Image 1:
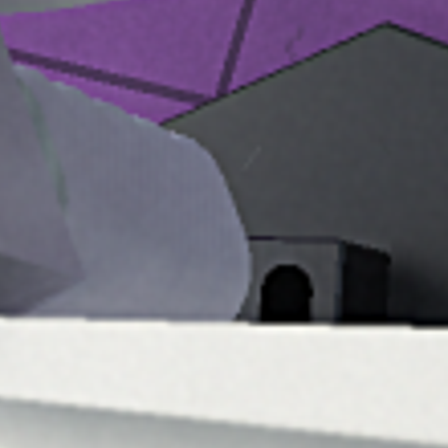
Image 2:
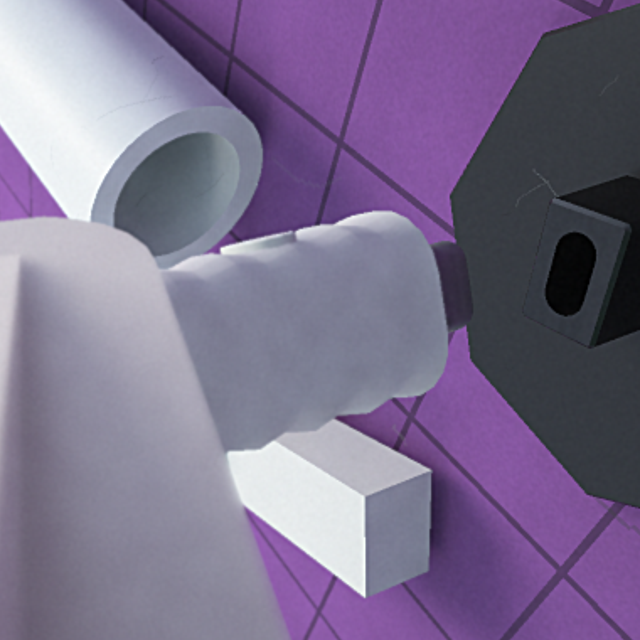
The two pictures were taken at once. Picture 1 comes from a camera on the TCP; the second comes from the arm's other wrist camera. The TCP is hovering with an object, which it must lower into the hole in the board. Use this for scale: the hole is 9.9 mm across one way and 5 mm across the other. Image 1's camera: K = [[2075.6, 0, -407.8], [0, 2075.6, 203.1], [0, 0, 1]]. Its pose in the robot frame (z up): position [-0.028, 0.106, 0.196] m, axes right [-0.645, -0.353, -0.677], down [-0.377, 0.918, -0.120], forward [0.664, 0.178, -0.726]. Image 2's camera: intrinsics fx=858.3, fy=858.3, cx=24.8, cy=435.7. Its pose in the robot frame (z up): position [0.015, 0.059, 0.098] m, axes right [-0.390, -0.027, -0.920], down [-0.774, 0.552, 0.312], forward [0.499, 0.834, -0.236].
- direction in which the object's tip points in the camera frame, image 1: [0.65, 0.17, 0.74]
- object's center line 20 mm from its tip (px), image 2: (297, 331)
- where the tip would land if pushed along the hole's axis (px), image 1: (275, 283)
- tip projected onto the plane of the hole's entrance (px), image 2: (568, 245)
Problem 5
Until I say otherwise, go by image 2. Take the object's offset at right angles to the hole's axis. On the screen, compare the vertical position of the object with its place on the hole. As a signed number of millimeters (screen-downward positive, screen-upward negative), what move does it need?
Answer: +3.1 mm
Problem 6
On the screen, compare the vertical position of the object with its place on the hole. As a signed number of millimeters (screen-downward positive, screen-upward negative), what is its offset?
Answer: -3.1 mm
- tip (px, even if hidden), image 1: (195, 266)
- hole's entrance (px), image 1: (284, 317)
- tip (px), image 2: (453, 284)
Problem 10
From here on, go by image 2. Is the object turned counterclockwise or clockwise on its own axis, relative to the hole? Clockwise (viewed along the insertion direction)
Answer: counterclockwise
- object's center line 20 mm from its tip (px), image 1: (84, 228)
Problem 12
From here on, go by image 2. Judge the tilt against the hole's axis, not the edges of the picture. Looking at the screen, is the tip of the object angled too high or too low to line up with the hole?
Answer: Too low
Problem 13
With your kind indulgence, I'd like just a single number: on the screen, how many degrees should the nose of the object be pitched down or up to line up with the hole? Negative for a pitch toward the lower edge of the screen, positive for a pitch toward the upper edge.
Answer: +2°
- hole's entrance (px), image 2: (569, 274)
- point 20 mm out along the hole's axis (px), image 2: (423, 325)
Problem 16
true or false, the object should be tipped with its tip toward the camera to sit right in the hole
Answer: true
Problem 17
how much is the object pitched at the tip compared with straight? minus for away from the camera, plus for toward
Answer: -3°
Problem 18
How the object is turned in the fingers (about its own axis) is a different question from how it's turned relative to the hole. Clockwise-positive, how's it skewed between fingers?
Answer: -26°
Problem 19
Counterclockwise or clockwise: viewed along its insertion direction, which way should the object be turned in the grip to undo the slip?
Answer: It should be turned clockwise in the grip.
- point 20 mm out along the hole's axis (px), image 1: (181, 299)
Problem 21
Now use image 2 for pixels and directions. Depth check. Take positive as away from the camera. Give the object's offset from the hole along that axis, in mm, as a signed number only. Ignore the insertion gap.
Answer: -1.1
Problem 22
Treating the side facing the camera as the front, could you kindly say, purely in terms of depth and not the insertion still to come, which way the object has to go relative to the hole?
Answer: Toward the back
